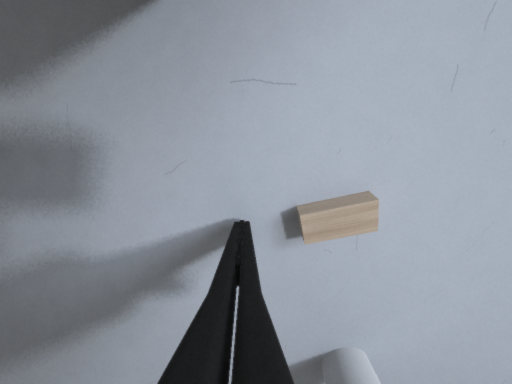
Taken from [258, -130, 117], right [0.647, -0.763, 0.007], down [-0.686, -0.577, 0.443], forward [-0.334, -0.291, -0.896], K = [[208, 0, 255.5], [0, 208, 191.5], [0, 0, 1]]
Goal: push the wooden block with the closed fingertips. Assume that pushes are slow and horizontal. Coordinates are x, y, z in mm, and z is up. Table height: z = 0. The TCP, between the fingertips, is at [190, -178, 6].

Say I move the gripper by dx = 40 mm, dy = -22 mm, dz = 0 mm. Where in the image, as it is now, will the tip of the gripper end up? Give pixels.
[310, 208]

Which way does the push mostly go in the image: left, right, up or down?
right

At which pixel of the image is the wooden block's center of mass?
[336, 218]

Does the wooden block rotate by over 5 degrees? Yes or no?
Yes
